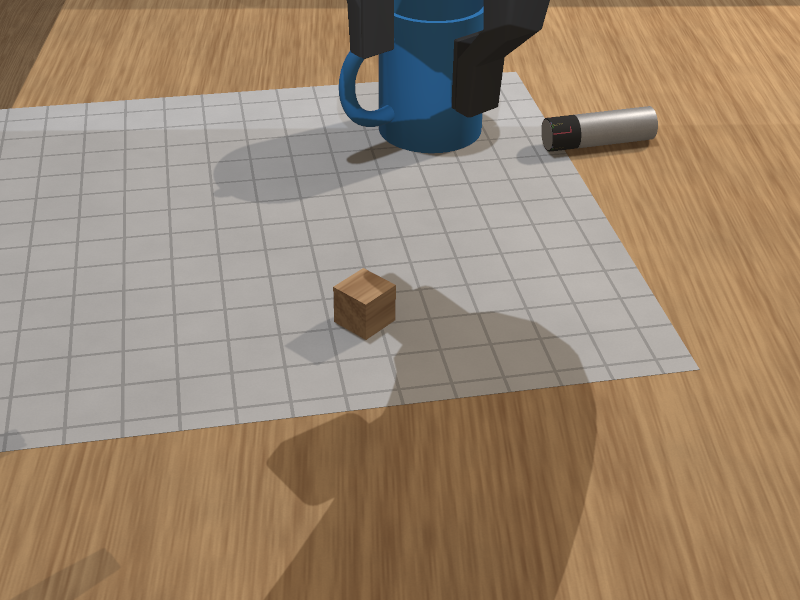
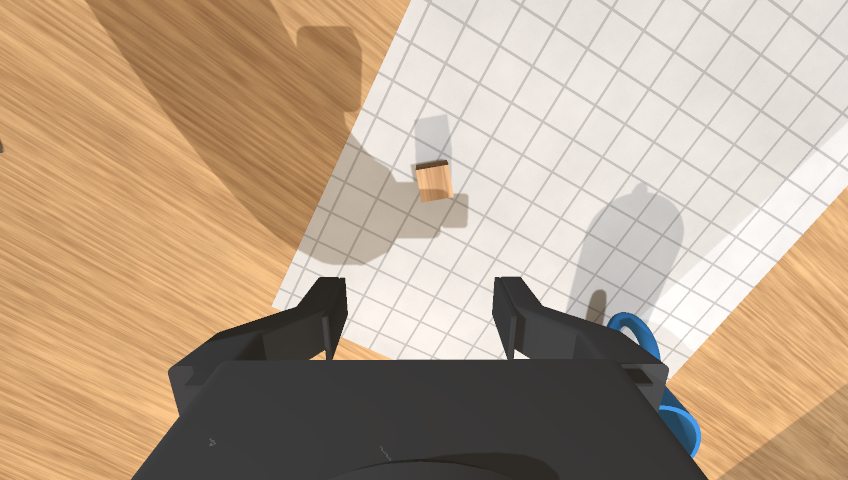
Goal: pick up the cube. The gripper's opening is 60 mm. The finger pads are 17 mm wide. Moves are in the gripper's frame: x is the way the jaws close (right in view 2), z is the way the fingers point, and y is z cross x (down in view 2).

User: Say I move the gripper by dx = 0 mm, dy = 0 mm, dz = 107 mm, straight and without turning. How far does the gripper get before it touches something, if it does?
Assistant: All the way
